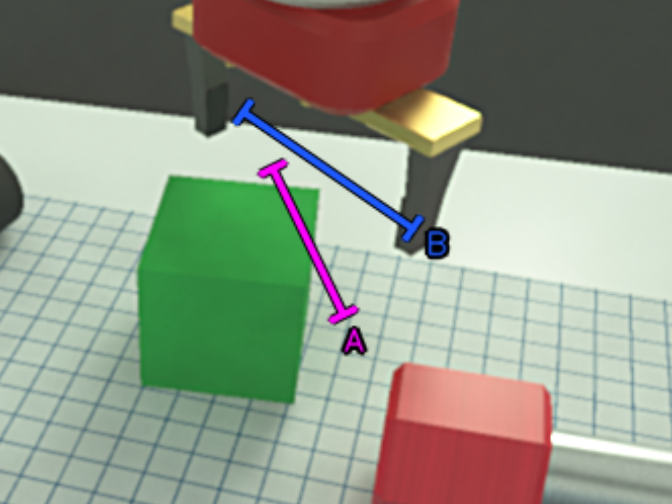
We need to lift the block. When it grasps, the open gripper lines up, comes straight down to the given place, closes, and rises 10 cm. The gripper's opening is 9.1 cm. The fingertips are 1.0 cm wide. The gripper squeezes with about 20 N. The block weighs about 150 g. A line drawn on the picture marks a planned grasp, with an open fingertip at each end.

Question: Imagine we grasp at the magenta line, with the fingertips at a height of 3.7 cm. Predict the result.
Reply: A finger catches its edge, and pushes it aside.
